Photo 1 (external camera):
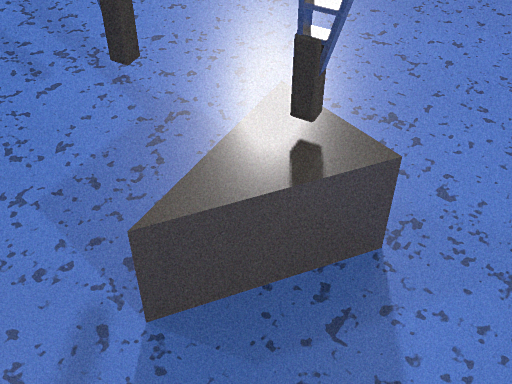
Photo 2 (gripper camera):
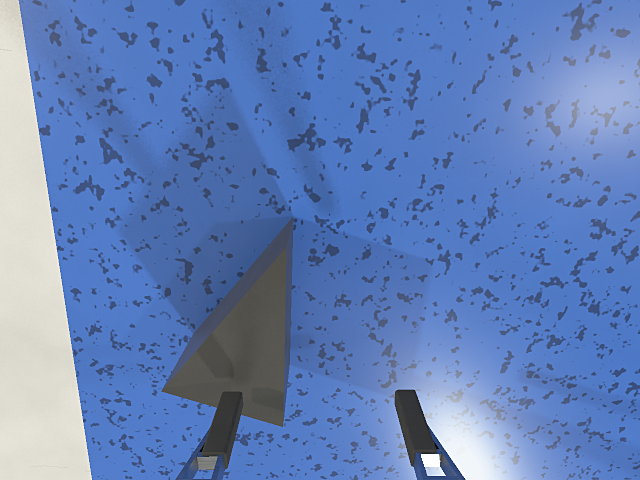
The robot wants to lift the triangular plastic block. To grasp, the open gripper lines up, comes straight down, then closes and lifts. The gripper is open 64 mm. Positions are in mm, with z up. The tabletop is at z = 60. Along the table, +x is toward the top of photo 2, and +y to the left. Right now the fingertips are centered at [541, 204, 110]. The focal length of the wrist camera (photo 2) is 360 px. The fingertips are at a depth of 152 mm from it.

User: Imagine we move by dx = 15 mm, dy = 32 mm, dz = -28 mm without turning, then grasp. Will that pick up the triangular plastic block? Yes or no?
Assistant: Yes
